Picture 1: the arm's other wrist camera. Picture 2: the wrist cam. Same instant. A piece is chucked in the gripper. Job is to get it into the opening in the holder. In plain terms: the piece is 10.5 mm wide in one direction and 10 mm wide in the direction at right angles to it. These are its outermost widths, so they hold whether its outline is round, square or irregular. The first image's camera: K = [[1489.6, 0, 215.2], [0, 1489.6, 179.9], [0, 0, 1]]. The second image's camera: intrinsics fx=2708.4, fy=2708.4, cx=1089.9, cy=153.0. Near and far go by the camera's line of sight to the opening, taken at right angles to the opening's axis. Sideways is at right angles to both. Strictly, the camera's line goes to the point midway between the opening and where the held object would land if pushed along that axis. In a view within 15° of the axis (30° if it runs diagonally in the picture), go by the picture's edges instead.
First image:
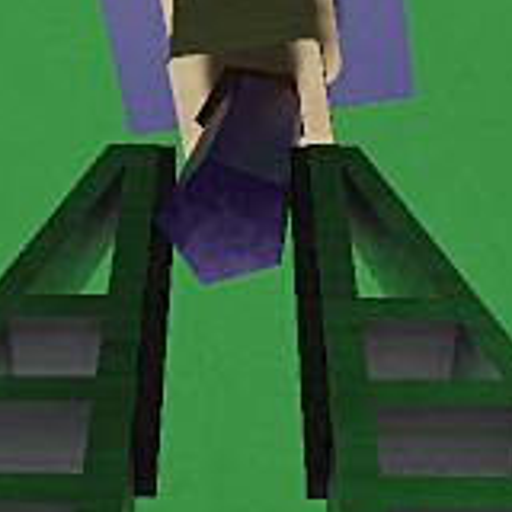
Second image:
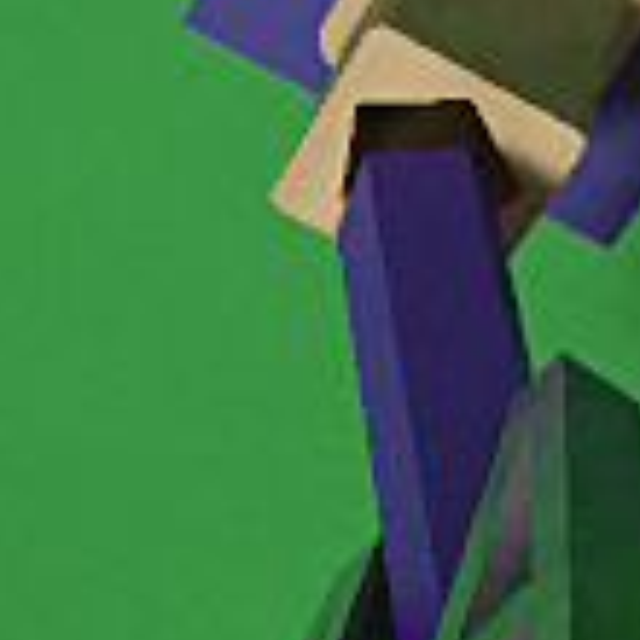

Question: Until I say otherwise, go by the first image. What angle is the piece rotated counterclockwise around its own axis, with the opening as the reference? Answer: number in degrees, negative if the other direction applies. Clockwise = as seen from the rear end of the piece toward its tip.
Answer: -9
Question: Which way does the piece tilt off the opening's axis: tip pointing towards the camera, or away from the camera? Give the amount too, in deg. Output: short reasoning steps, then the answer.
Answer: If it were straight, the piece would be seen about 30° from end-on
It's seen about 11° from end-on
Its rear end leans 30 - 11 = 19° towards the camera, so its tip points away from the camera
=> 19° away
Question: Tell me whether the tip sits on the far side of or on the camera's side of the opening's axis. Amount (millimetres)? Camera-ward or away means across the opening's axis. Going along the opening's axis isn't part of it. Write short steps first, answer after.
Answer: The first image: tip at (258,123), opening at (252,112)
The second image: tip at (417,204), opening at (427,170)
Let g be the gap along the axis, d the offset away from the first image's camera, and s the offset to the right in the first image
s ≈ 0.6 mm
In the first image it looks 1.2 mm out along the axis: 0.49 g + 0.87 d = 1.2
In the second image it looks 2.3 mm out along the axis: 0.55 g - 0.22 d + 0.8 s = 2.3
Solving: g = 3.2 mm, d = -0.4 mm
=> 0.4 mm to the camera's side
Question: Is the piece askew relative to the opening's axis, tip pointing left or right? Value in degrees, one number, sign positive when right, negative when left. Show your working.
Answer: Tip at (258,123)
30 mm back along its center line: (237,186)
If it were straight, that would be at (263,290)
The difference has a component of 23.1 px left
At about 11.3 px/mm, that's 23.1 / 11.3 = 2.0 mm
Its rear end leans asin(2.0 / 30) = 4° that way, so its tip points right
=> 4
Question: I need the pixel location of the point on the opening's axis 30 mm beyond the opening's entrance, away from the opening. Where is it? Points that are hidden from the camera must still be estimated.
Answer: (256,274)
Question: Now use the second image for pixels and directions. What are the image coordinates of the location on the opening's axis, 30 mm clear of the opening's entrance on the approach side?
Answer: (316,441)
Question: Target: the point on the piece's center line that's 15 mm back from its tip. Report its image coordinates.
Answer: (446,360)
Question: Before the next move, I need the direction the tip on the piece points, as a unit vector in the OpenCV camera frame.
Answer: [-0.30, -0.62, 0.73]
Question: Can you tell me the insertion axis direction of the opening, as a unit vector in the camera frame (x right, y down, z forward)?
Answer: [0.00, -0.51, 0.86]
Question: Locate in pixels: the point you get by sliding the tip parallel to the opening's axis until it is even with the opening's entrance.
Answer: (427,179)
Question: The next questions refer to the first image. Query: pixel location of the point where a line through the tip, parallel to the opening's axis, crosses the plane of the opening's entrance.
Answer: (258,108)
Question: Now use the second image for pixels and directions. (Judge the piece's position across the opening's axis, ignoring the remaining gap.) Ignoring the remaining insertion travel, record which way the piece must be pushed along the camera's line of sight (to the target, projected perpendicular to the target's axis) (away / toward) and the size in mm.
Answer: Toward, 0.7 mm
